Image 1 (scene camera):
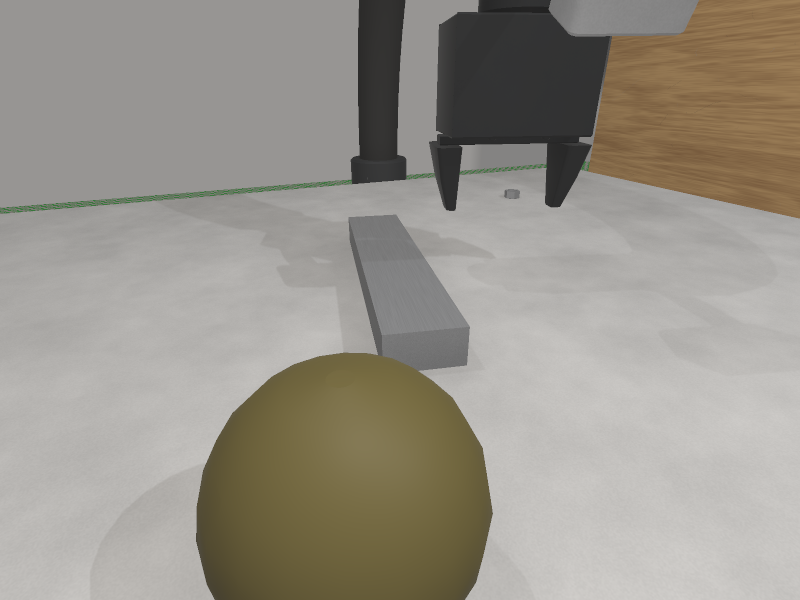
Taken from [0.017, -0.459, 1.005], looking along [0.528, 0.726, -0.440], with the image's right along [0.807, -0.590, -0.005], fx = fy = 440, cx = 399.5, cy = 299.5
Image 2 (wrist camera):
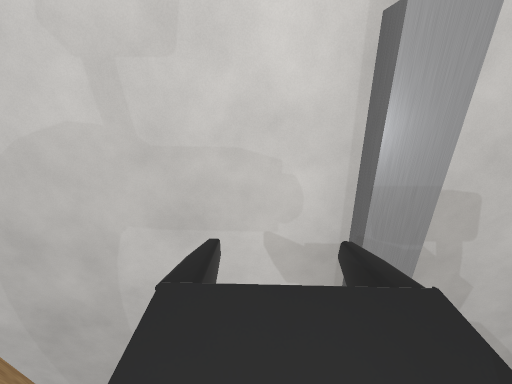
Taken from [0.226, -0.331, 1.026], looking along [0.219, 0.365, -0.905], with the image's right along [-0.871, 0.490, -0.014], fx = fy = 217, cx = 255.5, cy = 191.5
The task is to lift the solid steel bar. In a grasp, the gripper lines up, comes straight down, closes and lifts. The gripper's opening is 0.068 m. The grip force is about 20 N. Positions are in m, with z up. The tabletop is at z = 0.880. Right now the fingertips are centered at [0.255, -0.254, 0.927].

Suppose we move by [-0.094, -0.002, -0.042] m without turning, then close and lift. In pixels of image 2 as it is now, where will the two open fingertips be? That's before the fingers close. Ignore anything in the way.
[349, 147] and [454, 149]

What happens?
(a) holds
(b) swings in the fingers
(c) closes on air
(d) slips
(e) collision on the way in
b

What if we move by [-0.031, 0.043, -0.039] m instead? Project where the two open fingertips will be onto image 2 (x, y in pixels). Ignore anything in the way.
[292, 237] and [380, 239]

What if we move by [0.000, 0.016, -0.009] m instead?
[236, 255] and [343, 257]
